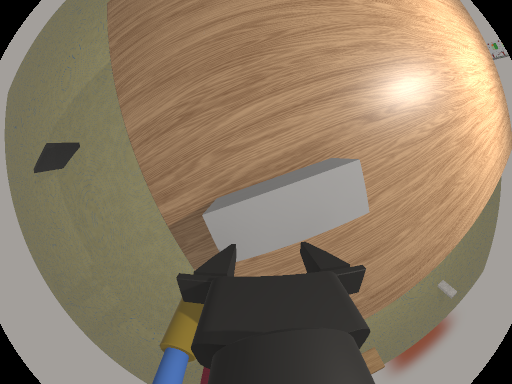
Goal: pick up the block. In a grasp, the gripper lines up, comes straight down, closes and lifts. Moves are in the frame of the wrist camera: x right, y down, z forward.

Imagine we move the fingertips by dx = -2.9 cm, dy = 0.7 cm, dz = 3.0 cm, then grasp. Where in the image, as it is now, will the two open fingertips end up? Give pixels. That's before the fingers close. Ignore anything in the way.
(211, 246) and (265, 246)

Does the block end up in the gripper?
No

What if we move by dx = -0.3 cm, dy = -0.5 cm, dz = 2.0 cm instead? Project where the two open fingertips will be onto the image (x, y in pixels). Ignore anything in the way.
(235, 237) and (292, 235)

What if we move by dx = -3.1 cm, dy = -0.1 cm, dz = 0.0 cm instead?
(201, 246) and (264, 247)

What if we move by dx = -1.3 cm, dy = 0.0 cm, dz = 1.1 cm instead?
(223, 245) and (284, 244)

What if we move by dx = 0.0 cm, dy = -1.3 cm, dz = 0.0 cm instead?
(236, 235) and (301, 233)
